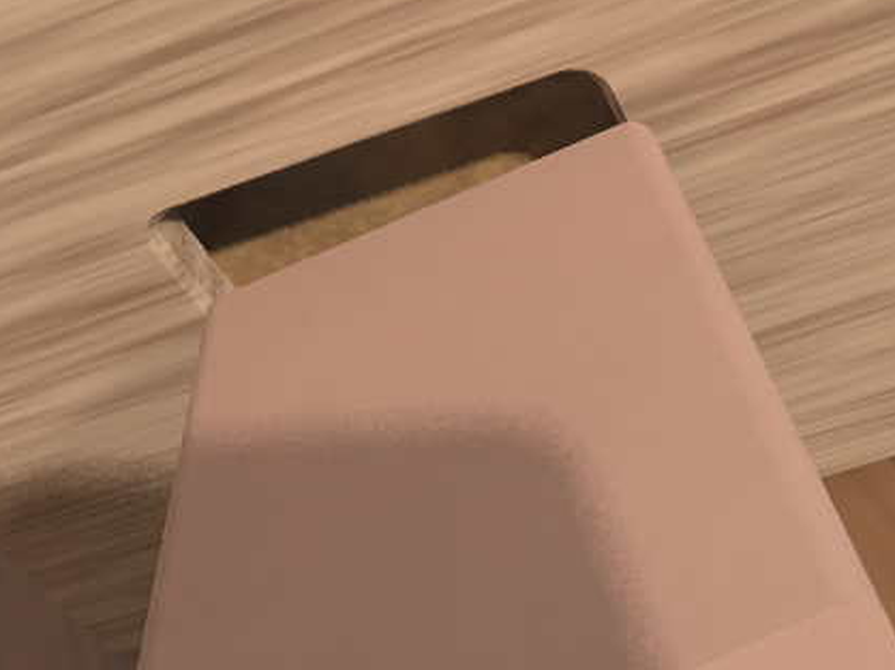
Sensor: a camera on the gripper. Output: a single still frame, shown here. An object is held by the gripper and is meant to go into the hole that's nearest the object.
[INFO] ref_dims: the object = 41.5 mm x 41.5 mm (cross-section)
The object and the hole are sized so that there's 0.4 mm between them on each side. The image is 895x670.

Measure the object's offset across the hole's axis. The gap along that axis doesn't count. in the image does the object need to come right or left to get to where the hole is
left
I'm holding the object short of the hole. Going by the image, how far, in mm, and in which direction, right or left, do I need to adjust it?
4.7 mm, left
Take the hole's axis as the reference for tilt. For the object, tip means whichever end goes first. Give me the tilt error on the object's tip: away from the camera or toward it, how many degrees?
Away from the camera, 16°
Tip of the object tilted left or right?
Left
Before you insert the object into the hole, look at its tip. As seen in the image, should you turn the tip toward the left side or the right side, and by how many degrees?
The right side, 4 degrees
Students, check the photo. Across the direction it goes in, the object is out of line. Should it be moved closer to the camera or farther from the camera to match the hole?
Closer
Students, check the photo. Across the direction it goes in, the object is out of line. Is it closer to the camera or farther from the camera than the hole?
Farther
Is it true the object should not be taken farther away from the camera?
Yes
